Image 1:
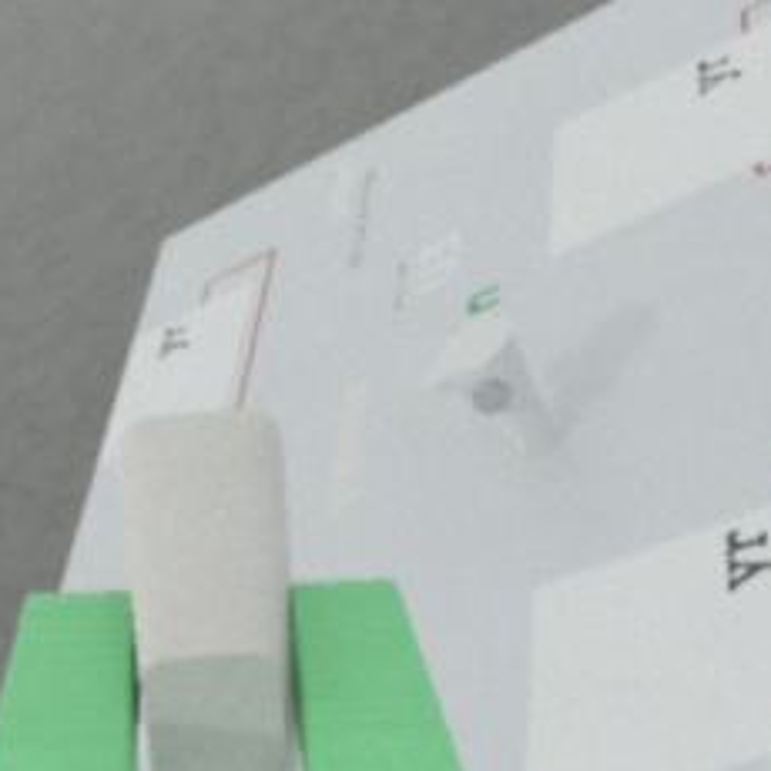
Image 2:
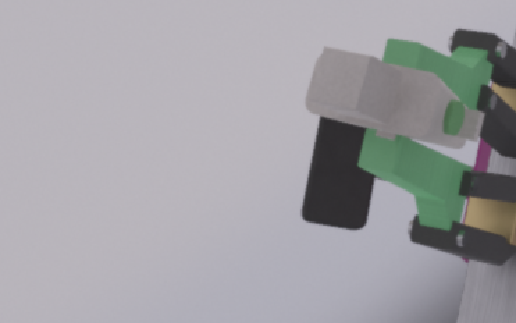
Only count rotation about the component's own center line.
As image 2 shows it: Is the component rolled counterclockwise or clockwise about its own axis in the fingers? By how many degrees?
Clockwise, 3 deg
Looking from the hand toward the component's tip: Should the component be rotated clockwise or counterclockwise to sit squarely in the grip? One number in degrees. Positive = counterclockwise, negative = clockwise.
-3
